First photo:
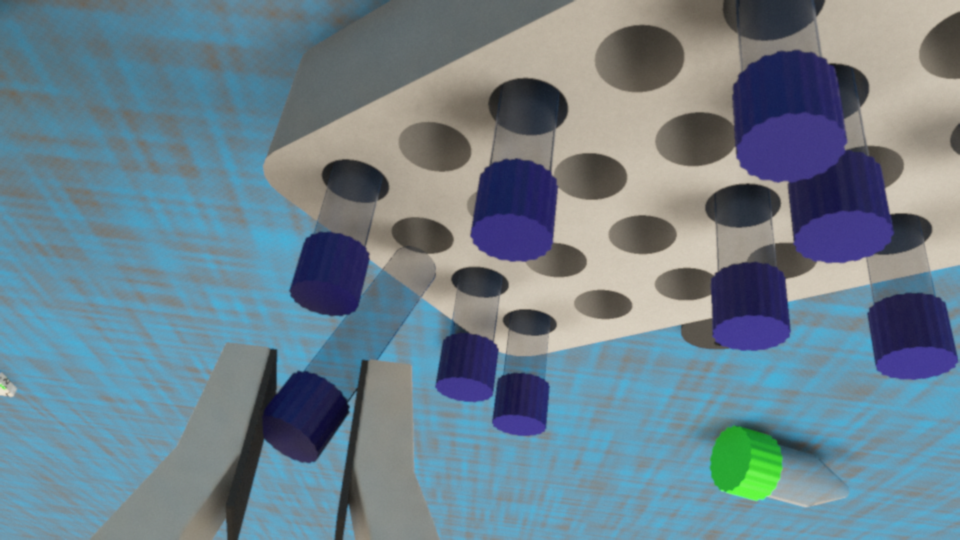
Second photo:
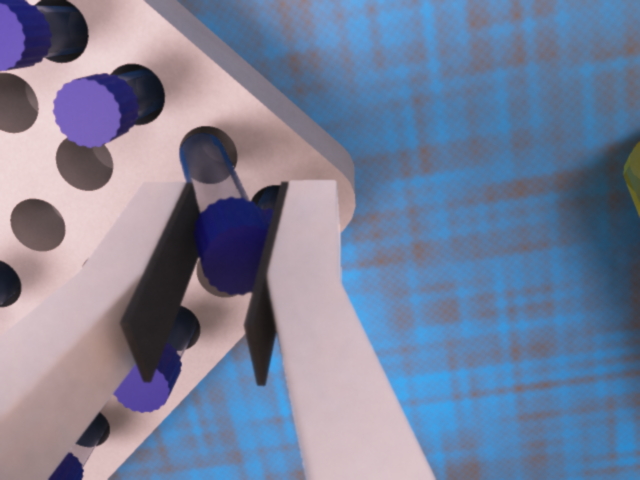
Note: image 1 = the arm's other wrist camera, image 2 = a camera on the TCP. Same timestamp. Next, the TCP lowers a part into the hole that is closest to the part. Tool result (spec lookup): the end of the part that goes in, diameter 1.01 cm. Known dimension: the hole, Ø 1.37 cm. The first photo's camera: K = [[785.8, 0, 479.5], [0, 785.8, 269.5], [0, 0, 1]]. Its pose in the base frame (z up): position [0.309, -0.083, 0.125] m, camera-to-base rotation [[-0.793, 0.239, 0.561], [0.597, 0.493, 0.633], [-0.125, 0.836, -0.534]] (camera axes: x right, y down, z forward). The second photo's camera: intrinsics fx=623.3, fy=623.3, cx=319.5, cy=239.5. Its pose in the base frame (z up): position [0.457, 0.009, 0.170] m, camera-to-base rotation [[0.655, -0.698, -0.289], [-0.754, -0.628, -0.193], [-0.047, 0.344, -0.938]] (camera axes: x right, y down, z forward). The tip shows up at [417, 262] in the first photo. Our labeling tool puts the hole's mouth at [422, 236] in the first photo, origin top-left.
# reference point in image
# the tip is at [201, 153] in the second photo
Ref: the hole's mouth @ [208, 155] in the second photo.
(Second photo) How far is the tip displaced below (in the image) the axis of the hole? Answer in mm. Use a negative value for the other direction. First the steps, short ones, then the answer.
Tip at [201, 153], hole at [208, 155]
Gap along the axis ≈ 5.9 mm
Pushed straight in, it lands at [207, 148]
Its miss has a component of 7.4 px toward the top of the picture
Scale that way ≈ 4.29 px/mm
Offset = 7.4 / 4.29 = 1.7 mm
Answer: -1.7
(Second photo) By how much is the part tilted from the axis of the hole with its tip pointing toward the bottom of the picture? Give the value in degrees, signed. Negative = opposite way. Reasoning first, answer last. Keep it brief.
Tip at [201, 153]
30 mm back along its center line: [223, 210]
If it were straight, that would be at [163, 190]
The difference has a component of 22.9 px toward the bottom of the picture
At about 5.39 px/mm, that's 22.9 / 5.39 = 4.2 mm
Its rear end leans asin(4.2 / 30) = 8° that way, so its tip points toward the top of the picture
Answer: -8
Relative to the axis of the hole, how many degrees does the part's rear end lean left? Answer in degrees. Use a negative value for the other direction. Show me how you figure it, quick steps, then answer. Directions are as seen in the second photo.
Tip at [201, 153]
30 mm back along its center line: [223, 210]
If it were straight, that would be at [163, 190]
The difference has a component of 55.5 px right
At about 5.54 px/mm, that's 55.5 / 5.54 = 10.0 mm
Its rear end leans asin(10.0 / 30) = 19° that way, so its tip points left
Answer: -19
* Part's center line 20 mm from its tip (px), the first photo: [370, 326]
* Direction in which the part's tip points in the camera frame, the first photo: [0.41, -0.64, 0.65]
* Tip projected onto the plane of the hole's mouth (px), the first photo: [421, 240]
